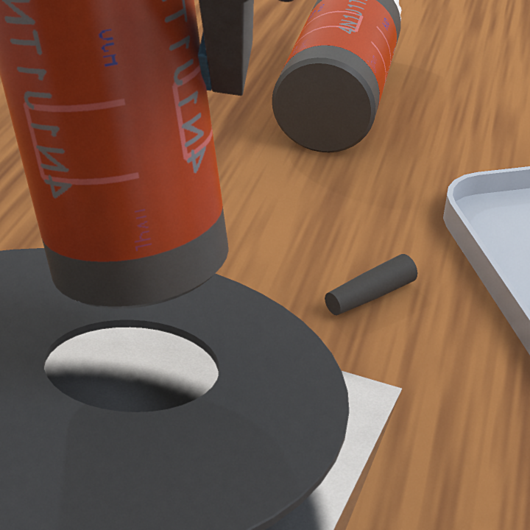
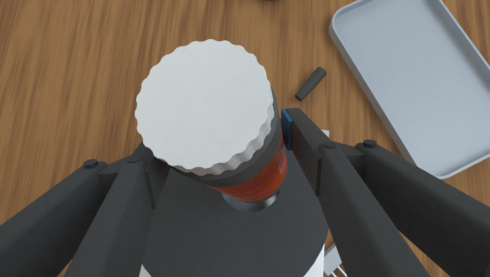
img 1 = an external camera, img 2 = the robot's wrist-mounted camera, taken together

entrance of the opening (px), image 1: (132, 362)
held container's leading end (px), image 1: (141, 263)
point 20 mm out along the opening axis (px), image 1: (136, 305)
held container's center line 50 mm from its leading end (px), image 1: (110, 102)
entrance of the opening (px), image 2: (250, 180)
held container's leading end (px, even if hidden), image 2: (252, 168)
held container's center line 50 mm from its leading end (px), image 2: (239, 150)
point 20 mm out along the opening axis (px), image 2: (250, 173)
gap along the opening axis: 34.5 mm
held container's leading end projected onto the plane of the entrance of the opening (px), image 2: (251, 181)
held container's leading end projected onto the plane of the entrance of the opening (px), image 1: (135, 364)
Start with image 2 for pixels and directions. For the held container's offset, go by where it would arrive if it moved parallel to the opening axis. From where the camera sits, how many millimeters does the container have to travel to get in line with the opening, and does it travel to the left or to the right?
1.2 mm, to the left
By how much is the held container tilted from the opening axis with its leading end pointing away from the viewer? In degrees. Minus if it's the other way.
9
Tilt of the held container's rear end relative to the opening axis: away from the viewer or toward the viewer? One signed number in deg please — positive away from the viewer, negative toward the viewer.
-9
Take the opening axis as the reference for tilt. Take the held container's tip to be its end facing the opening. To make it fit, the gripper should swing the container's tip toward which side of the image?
Left
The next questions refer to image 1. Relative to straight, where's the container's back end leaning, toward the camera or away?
It's leaning toward the camera.
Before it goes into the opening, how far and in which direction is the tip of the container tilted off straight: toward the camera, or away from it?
4° away from the camera
